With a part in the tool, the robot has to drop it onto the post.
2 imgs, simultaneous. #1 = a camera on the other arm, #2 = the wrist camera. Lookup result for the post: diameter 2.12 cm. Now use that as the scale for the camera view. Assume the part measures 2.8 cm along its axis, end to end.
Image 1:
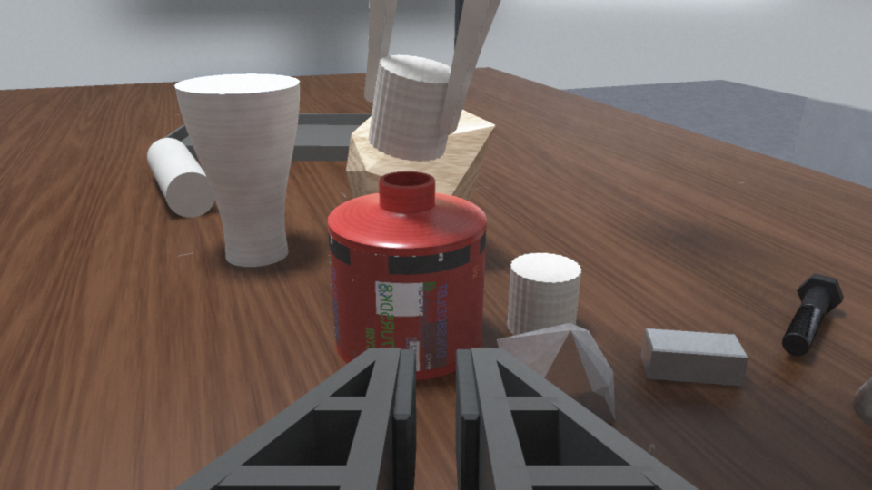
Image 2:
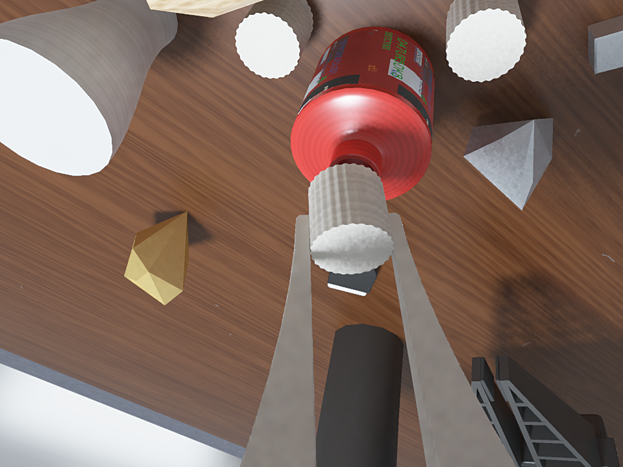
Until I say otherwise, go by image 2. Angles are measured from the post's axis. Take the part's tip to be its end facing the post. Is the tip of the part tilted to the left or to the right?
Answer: The tip is tilted to the left.
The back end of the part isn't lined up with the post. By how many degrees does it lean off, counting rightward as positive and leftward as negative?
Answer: +13°
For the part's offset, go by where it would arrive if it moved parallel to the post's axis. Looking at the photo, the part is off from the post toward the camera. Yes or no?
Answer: Yes
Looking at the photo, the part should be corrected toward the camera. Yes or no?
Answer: No
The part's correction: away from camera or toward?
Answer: Away from the camera.
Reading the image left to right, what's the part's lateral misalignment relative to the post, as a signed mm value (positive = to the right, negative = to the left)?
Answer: -2 mm
